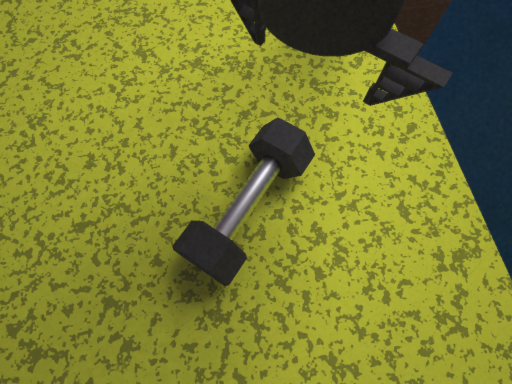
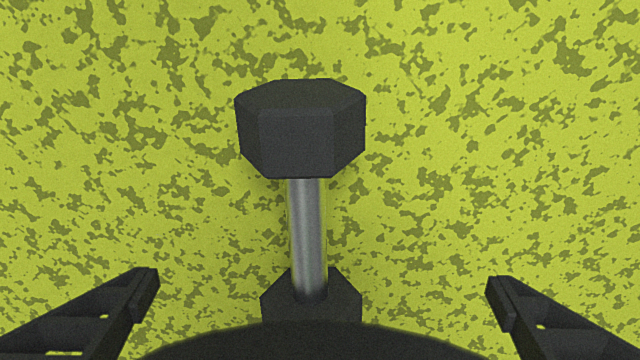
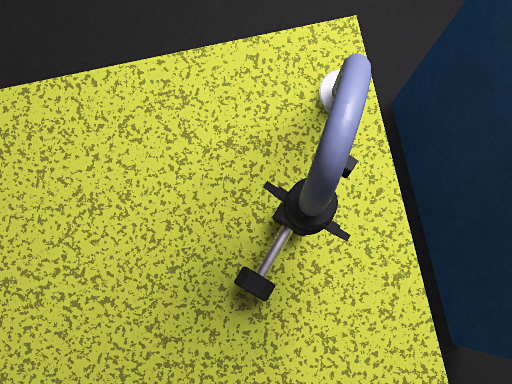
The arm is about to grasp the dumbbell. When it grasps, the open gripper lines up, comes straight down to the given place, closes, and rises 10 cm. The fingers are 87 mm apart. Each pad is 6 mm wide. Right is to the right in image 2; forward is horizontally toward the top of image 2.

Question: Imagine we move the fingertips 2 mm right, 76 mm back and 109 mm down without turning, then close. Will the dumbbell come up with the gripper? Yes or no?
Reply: No

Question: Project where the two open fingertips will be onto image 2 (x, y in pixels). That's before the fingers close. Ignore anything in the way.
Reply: (252, 254) and (403, 257)
